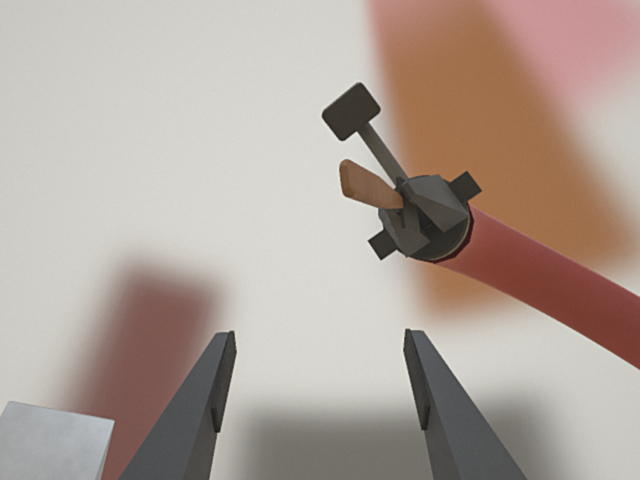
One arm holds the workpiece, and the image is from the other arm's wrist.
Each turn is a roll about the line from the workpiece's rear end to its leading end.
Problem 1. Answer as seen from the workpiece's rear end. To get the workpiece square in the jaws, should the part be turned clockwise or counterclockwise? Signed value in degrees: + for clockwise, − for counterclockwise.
+27

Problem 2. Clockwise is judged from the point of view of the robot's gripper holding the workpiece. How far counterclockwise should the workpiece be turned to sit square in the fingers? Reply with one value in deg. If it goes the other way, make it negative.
-27

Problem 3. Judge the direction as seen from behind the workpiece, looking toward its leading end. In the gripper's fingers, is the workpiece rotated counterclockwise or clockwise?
Counterclockwise

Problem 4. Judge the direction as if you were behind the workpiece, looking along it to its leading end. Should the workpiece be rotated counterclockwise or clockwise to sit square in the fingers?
Clockwise
